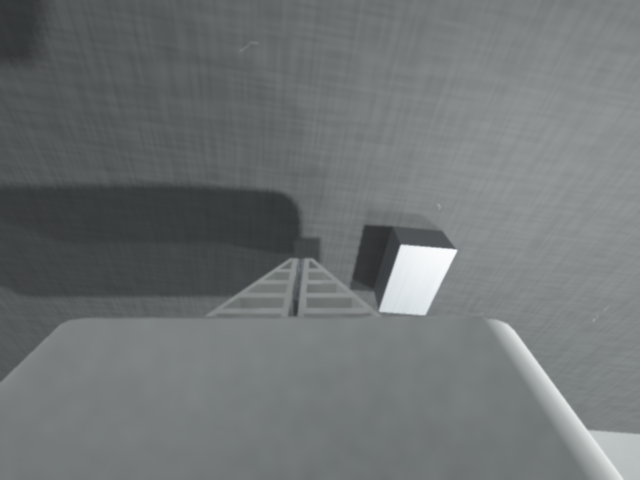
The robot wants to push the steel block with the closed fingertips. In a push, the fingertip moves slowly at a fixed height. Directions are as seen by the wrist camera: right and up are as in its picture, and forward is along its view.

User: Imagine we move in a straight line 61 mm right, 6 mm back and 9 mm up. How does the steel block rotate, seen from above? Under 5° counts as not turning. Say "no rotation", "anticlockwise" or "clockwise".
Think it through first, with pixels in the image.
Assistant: The push goes from [302, 268] to [443, 250].
In the image, it goes mostly right.
The center of mass is at [409, 272]. Projected to the push's height, it's at [411, 277].
The push's line passes above the center of mass.
Pushing right, above the center of mass, turns it clockwise.
Answer: clockwise

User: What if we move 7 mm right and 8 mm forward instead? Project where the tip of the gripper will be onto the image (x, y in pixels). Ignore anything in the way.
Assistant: [316, 266]

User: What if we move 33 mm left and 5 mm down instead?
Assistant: [229, 280]

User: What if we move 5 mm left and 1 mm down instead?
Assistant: [291, 271]

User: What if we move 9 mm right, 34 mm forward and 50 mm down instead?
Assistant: [321, 347]
